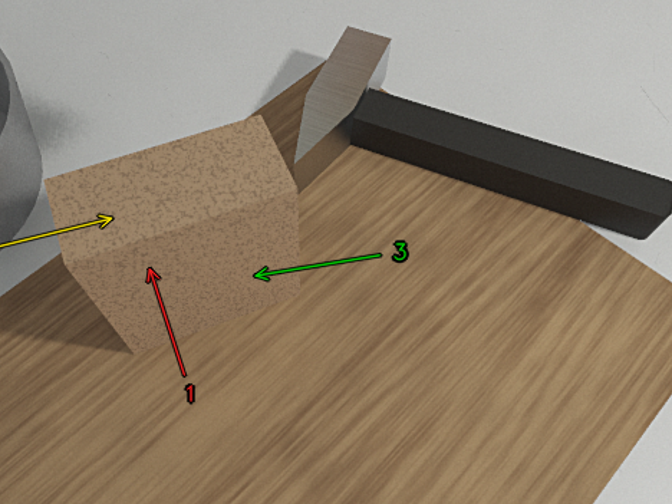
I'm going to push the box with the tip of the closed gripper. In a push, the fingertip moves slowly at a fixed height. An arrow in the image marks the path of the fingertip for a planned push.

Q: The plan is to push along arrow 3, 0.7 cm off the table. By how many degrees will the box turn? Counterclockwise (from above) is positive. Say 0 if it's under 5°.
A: 0
